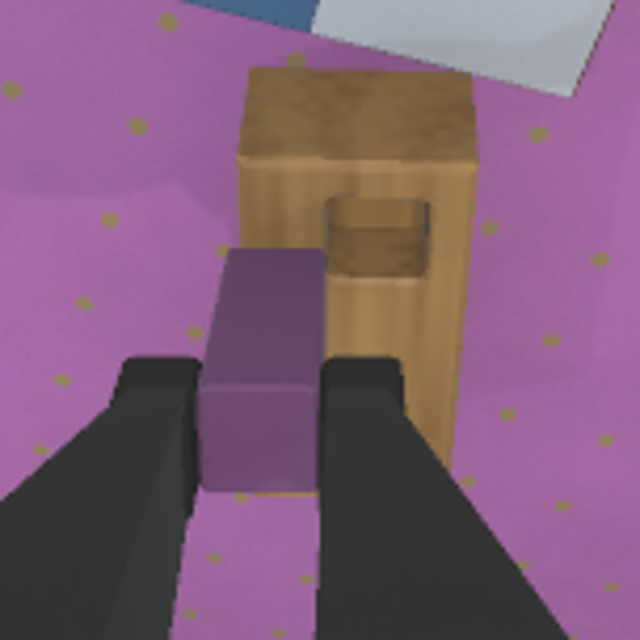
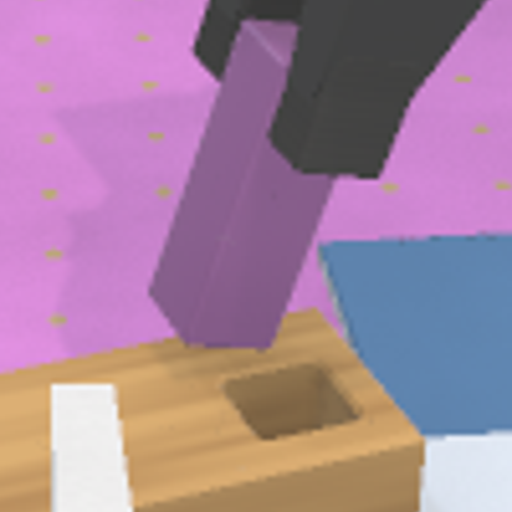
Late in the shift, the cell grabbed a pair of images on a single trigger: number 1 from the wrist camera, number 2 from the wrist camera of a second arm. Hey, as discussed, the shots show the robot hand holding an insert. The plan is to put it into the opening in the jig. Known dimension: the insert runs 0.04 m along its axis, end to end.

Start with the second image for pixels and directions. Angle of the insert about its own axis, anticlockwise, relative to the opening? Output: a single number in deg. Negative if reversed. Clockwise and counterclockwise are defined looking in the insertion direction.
1

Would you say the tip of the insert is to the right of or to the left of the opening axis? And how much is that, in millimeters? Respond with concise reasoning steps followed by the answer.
Leading end at (208, 321), opening at (289, 396)
Gap along the axis ≈ 4.4 mm
Pushed straight in, it lands at (207, 349)
Its miss has a component of 84.2 px to the left
Scale that way ≈ 7.72 px/mm
Offset = 84.2 / 7.72 = 10.9 mm
=> 10.9 mm left

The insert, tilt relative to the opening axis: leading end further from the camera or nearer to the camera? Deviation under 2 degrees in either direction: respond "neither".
Nearer

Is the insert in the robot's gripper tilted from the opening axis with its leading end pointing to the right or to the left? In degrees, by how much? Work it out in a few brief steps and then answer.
Leading end at (208, 321)
20 mm back along its center line: (257, 188)
If it were straight, that would be at (213, 189)
The difference has a component of 43.1 px to the right
At about 7.95 px/mm, that's 43.1 / 7.95 = 5.4 mm
Its back end leans asin(5.4 / 20) = 16° that way, so its leading end points to the left
=> 16 degrees left

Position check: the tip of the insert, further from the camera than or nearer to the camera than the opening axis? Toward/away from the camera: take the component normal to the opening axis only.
Further

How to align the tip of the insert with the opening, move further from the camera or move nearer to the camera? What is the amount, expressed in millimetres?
9.8 mm nearer
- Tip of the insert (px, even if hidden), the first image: (276, 291)
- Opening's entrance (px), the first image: (377, 242)
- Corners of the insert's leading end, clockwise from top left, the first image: (229, 249), (322, 249), (323, 333), (232, 333)
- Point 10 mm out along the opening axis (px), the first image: (376, 290)
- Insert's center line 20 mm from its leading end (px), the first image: (268, 358)
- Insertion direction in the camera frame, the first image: [0.02, -0.62, 0.79]
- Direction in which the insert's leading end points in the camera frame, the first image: [0.00, -0.36, 0.93]
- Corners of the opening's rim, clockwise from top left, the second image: (217, 378), (315, 357), (362, 416), (261, 438)
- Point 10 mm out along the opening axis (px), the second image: (293, 332)
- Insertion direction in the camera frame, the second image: [0.01, 0.82, 0.58]
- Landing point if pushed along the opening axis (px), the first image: (279, 271)
